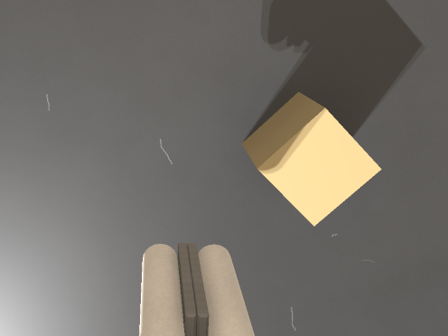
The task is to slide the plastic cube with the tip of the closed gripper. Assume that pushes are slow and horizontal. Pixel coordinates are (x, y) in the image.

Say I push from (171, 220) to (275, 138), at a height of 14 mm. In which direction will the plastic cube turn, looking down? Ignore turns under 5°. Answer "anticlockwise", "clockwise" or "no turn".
clockwise

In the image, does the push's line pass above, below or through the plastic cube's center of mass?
Above it

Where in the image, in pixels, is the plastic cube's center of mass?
(305, 155)

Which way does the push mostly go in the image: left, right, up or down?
right
